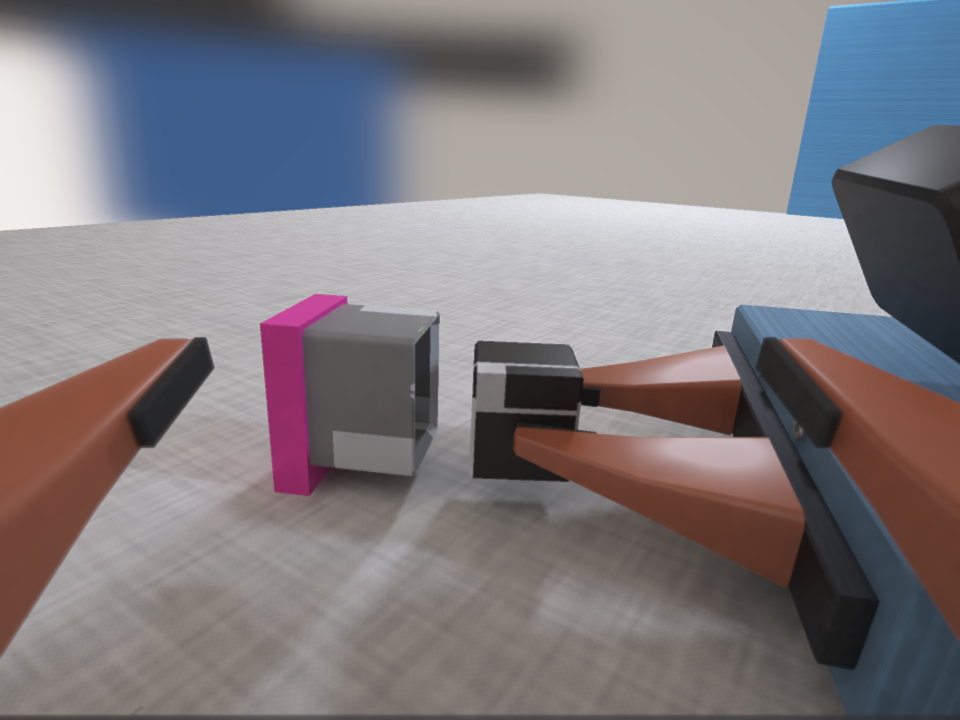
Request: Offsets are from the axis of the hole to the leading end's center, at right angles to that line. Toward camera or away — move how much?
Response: 3.6 mm away from the camera.

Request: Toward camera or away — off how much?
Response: 3.6 mm toward the camera.

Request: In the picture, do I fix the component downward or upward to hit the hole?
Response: Fix it upward in the picture.

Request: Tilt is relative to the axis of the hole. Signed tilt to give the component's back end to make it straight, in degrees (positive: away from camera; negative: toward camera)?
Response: -8°

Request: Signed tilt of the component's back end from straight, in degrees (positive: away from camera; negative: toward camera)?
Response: +8°

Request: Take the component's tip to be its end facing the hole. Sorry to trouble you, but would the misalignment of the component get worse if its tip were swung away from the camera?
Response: No

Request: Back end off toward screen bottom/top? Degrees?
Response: Toward screen top, 3°

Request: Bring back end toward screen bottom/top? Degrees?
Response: Toward screen bottom, 3°
